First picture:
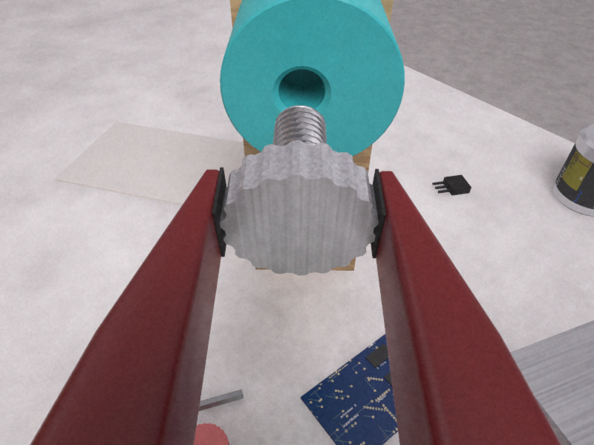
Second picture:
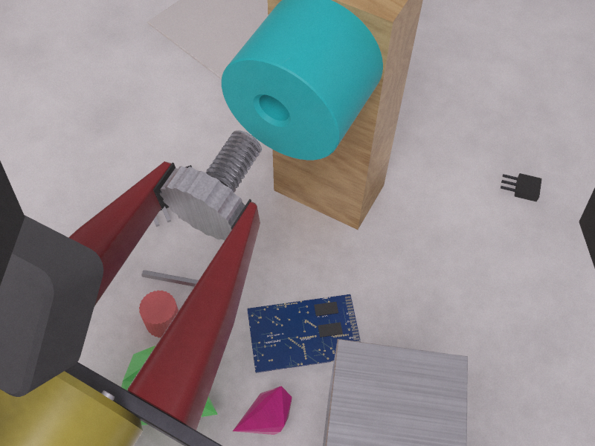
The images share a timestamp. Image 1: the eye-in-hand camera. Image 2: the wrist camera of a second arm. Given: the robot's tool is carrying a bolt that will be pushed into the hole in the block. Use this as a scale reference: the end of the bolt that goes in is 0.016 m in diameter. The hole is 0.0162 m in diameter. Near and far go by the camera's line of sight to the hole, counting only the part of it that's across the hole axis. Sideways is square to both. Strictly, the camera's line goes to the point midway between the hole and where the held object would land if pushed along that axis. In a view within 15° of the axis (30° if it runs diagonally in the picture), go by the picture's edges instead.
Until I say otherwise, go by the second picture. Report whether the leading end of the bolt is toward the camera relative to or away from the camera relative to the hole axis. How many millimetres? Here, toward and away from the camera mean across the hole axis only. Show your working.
The second picture: leading end at (247, 141), hole at (271, 110)
The first picture: leading end at (300, 125), hole at (301, 94)
Let g be the gap along the axis, d the offset away from the second picture's camera, and s the offset to the right in the second picture
s ≈ -0.7 mm
In the second picture it looks 17.4 mm out along the axis: 0.84 g + 0.55 d = 17.4
In the first picture it looks 9.2 mm out along the axis: 0.47 g + 0.81 d + 0.36 s = 9.2
Solving: g = 21.1 mm, d = -0.6 mm
Answer: Toward, 0.6 mm

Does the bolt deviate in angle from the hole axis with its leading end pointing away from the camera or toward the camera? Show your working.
If it were straight, the bolt would be seen about 60° from end-on
It's seen about 65° from end-on
Its back end leans 65 - 60 = 5° away from the camera, so its leading end points toward the camera
Answer: Toward
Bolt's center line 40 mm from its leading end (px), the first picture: (299, 225)
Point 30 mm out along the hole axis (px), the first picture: (301, 143)
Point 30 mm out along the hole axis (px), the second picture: (238, 156)
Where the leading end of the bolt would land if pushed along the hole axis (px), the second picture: (270, 109)
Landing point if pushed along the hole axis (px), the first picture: (300, 92)

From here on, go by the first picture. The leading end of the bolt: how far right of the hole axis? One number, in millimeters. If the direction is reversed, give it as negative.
-0.5
